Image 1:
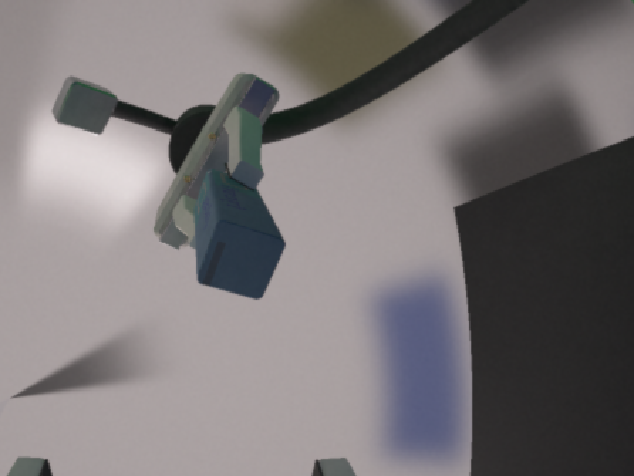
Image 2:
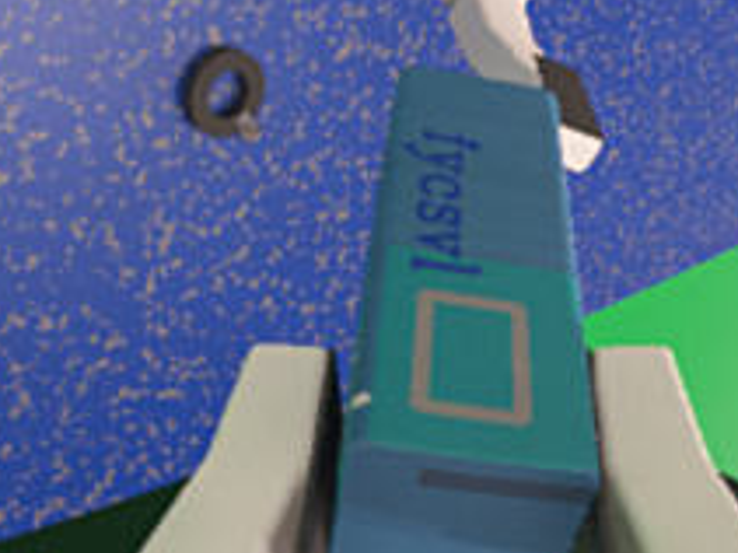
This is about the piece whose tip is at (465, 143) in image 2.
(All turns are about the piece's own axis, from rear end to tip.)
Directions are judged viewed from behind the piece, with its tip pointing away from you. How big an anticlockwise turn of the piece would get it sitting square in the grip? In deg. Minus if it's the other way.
11

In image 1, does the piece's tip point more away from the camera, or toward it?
toward

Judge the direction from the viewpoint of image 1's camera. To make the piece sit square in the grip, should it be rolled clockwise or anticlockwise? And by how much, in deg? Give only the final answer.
clockwise, 11°

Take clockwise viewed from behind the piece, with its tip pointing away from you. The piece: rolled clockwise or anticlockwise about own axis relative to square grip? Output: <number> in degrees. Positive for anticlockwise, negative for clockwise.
-11
